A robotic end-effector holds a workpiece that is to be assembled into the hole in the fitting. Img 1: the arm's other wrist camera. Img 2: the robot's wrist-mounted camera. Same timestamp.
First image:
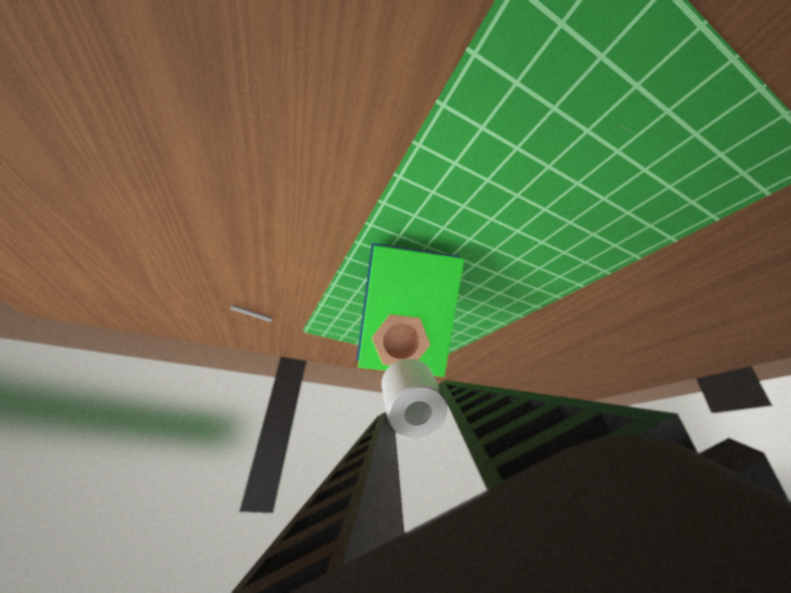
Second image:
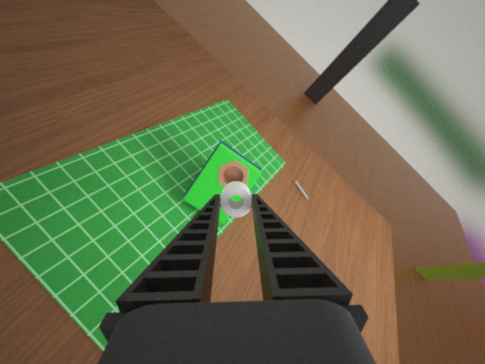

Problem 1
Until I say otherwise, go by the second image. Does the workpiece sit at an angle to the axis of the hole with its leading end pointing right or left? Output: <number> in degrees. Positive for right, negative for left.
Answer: 0

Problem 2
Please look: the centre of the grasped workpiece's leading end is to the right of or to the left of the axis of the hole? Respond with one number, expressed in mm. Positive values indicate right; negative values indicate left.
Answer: 4.2

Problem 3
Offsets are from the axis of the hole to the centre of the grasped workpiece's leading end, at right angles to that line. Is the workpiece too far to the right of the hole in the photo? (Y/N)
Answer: Y

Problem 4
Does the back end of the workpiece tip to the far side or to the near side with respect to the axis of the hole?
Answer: Near side

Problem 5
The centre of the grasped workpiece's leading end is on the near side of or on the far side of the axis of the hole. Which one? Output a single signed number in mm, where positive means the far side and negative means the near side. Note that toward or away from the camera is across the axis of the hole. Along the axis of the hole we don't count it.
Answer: -0.8
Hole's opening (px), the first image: [401, 341]
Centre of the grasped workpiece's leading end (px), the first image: [407, 382]
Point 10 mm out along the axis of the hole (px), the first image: [402, 344]
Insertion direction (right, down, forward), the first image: [-0.07, -0.13, 0.99]
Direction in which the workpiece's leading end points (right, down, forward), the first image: [-0.13, -0.26, 0.96]
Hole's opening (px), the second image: [233, 176]
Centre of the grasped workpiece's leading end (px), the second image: [236, 195]
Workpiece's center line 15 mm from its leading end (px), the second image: [236, 198]
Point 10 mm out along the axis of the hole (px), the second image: [233, 178]
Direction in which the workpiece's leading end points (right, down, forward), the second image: [-0.04, -0.16, 0.99]
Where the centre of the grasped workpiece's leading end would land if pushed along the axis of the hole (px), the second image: [236, 175]
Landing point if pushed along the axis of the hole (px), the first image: [397, 344]
